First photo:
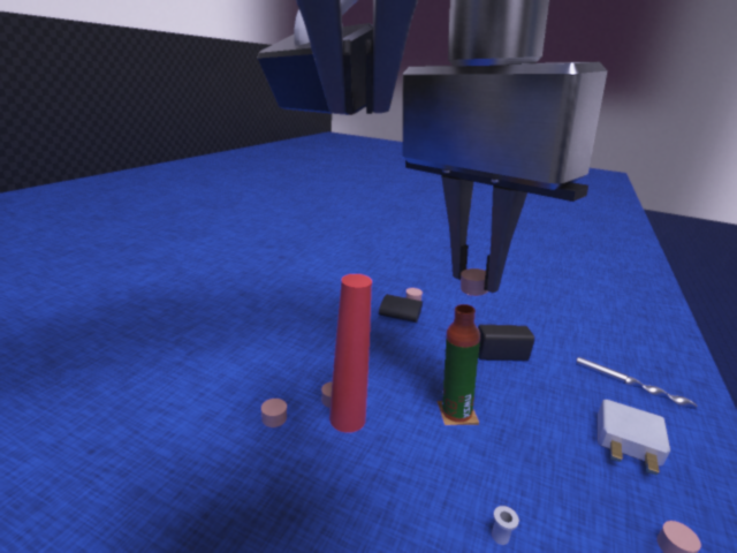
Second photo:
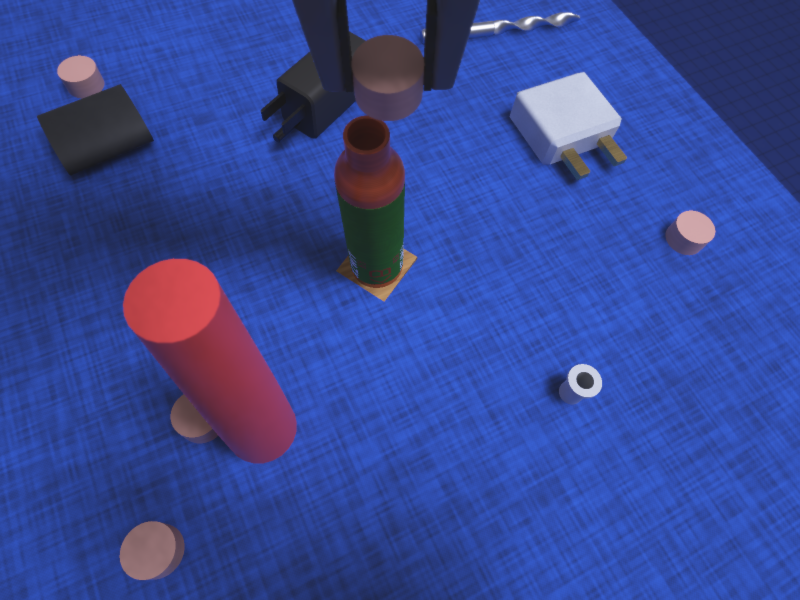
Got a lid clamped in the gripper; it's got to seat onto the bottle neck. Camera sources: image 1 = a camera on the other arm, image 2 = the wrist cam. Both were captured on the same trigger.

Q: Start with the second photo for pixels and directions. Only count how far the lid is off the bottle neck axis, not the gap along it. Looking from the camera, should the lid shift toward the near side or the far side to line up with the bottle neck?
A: Far side
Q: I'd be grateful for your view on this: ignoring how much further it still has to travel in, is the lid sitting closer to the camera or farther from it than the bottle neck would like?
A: closer
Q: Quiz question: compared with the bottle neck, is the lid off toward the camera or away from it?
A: Toward it
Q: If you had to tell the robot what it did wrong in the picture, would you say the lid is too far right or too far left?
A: I'd say it's too far right.
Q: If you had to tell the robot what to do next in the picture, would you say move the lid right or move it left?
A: I'd say move it left.
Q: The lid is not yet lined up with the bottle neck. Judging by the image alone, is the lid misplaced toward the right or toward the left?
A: Toward the right
